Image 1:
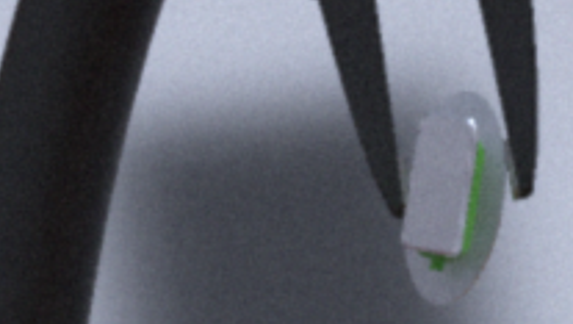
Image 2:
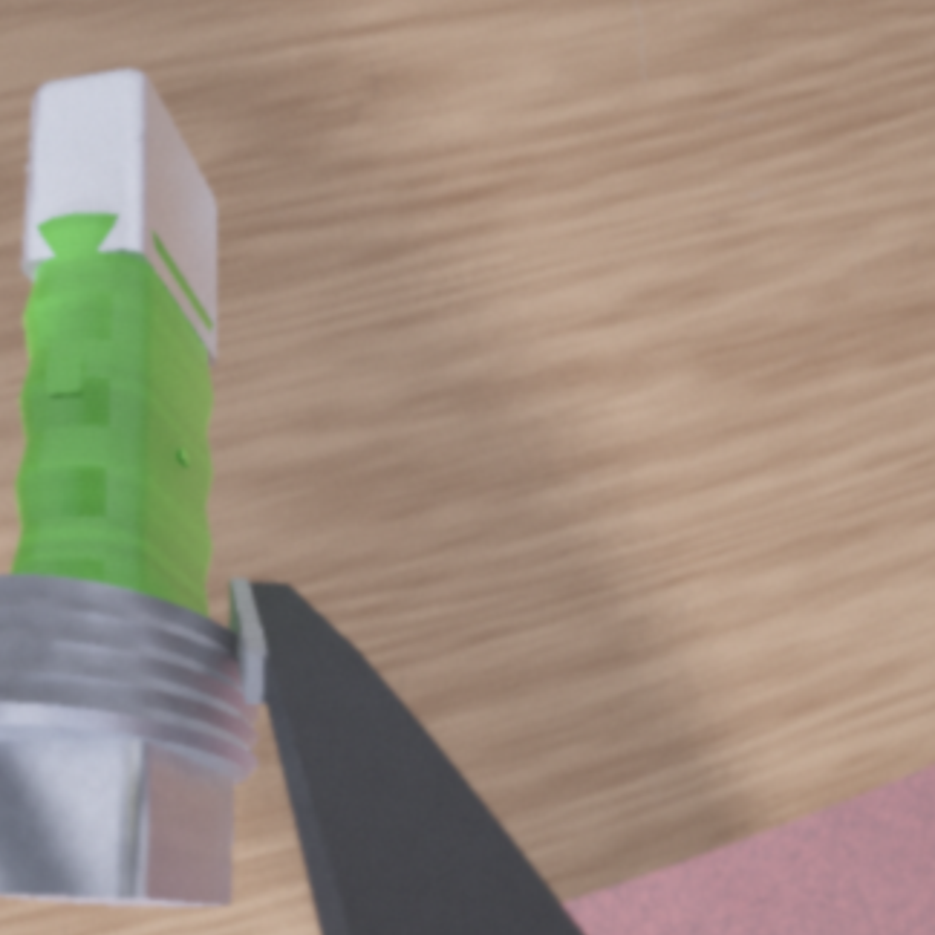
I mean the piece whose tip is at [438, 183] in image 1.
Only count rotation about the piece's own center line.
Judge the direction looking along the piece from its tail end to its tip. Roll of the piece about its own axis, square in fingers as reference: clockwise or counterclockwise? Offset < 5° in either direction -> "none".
counterclockwise
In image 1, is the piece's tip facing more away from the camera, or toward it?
toward
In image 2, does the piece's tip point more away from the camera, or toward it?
away
